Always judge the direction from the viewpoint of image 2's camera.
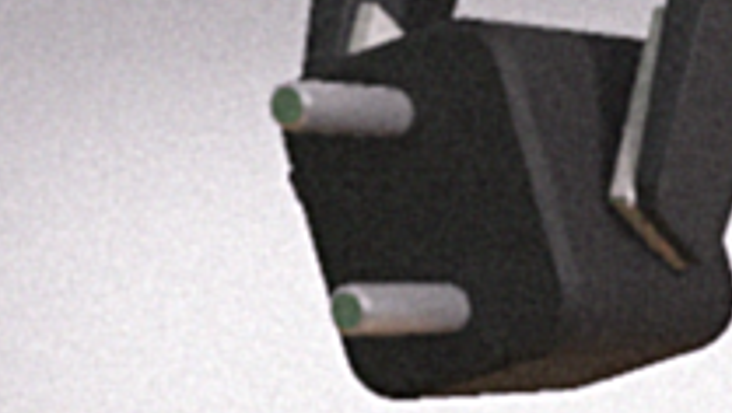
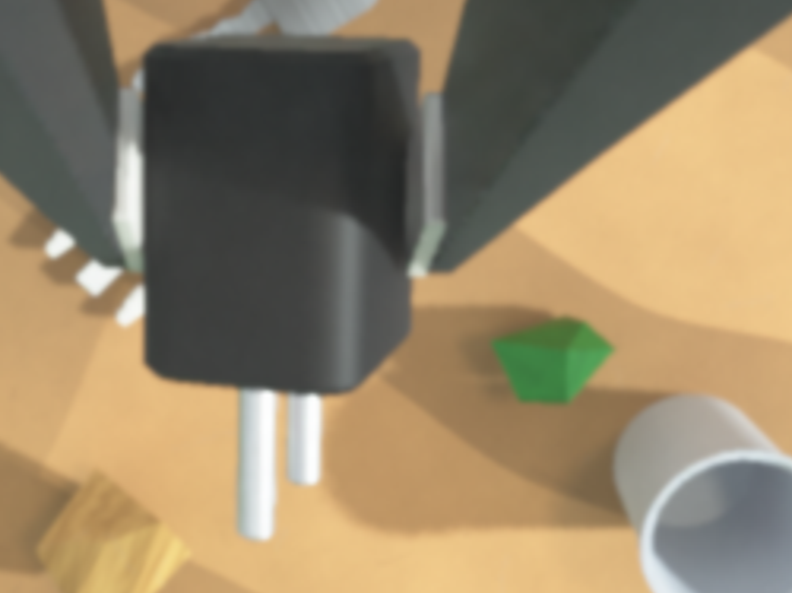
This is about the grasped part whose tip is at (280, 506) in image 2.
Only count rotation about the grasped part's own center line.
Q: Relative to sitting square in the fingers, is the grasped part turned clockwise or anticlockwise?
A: Clockwise

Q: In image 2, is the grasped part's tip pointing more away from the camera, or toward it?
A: Away
